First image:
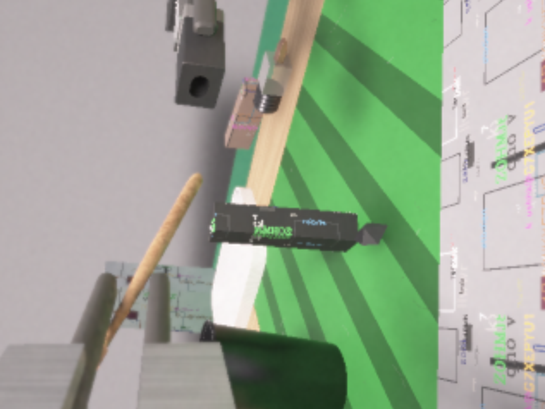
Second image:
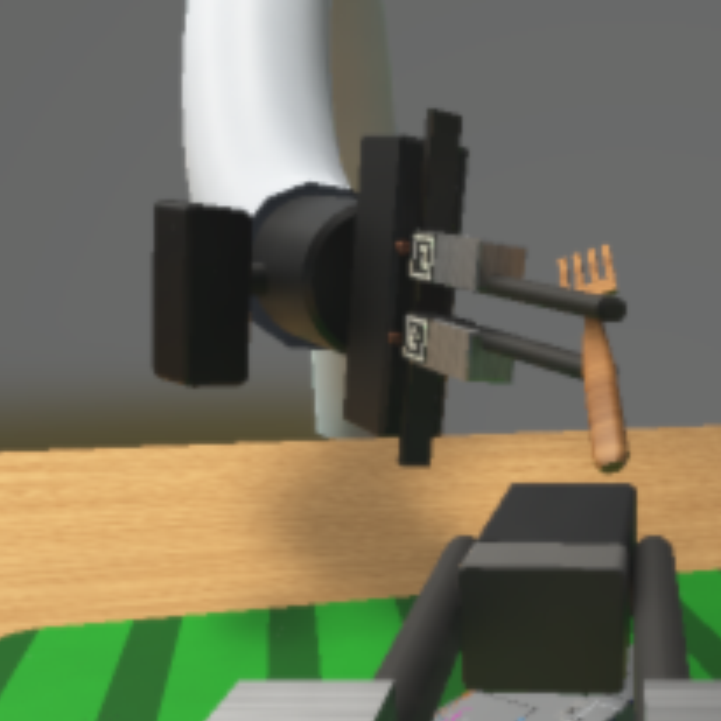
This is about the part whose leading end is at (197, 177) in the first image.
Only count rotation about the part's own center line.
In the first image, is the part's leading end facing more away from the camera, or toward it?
Away
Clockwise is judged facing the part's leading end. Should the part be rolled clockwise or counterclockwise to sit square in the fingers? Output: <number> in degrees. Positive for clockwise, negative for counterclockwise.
27
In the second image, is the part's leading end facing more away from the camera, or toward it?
Toward
